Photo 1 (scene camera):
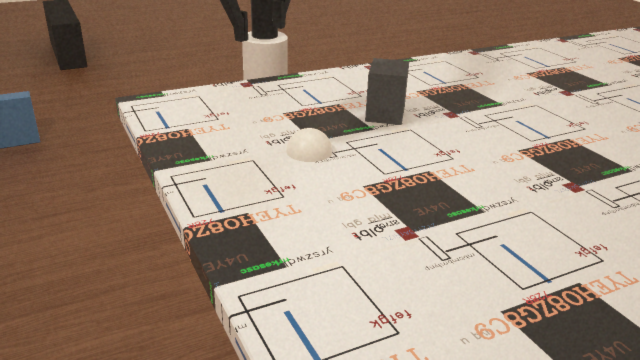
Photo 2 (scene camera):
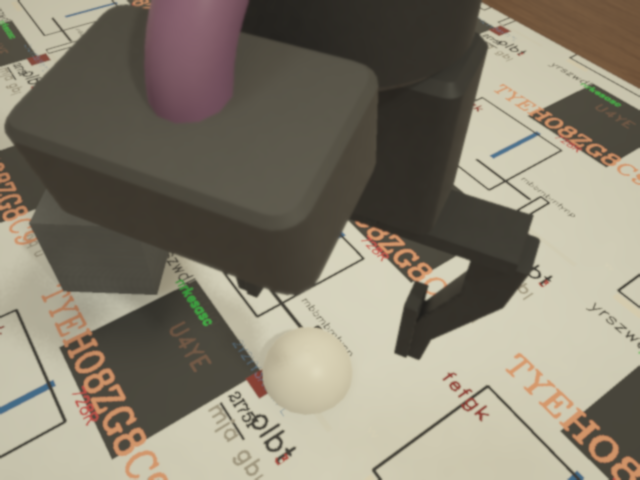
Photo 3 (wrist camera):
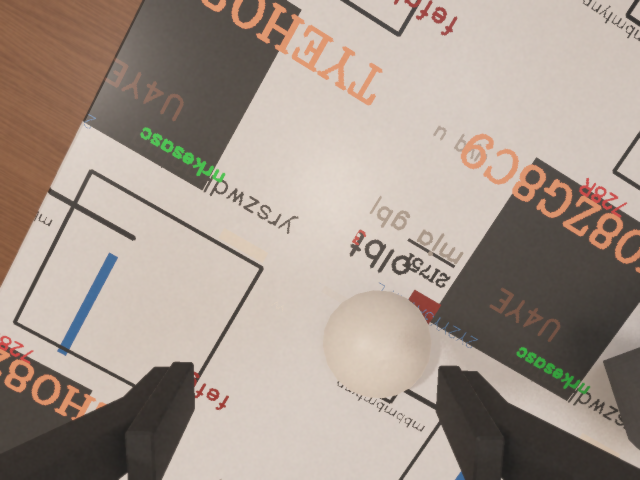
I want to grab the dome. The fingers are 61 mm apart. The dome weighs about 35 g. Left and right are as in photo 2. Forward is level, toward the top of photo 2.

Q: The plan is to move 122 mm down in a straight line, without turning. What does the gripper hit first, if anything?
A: Nothing
